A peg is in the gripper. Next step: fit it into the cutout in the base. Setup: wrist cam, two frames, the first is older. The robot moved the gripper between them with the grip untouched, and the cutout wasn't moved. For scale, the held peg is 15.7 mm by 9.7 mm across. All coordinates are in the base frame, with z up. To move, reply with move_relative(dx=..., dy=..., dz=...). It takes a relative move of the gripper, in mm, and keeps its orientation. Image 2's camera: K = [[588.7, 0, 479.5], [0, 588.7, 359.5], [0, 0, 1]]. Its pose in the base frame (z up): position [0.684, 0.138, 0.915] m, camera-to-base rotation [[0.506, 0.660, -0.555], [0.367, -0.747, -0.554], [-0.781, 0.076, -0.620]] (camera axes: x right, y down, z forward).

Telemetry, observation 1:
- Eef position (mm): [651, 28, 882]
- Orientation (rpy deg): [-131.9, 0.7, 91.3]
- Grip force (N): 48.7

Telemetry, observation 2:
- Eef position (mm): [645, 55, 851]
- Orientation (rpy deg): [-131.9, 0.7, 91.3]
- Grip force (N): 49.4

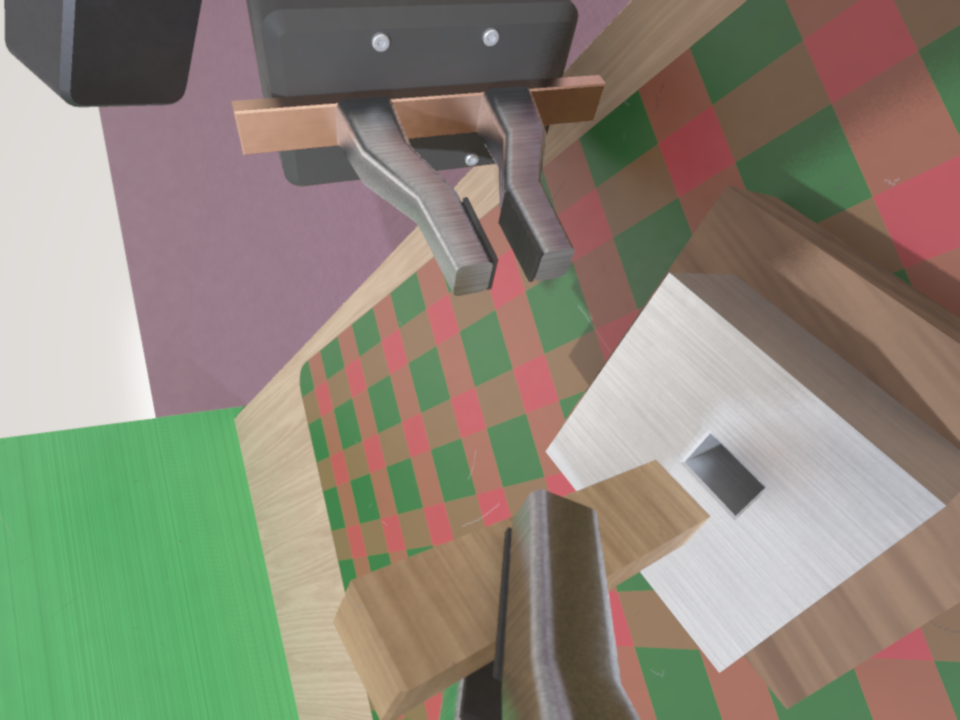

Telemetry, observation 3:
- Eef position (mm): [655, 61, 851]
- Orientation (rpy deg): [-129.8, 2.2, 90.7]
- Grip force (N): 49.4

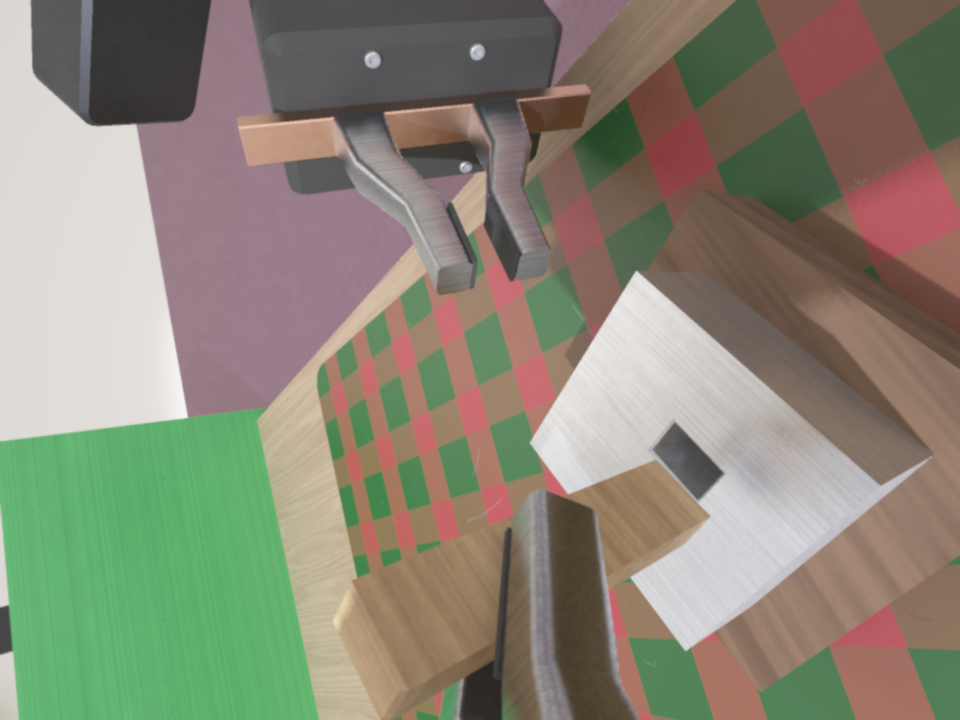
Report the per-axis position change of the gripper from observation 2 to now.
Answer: [10, 6, 0]
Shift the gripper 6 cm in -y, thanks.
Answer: move_relative(dx=0, dy=-60, dz=0)
